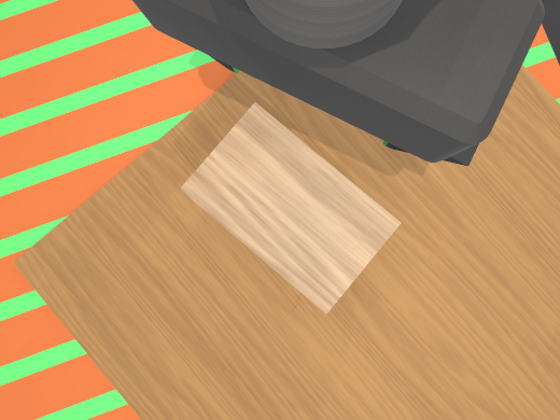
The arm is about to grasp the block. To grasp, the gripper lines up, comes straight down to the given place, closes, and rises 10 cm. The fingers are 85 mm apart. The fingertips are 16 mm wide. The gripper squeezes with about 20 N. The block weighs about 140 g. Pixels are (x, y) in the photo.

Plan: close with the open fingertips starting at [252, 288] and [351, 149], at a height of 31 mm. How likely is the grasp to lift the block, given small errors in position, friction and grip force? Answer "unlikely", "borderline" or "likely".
likely
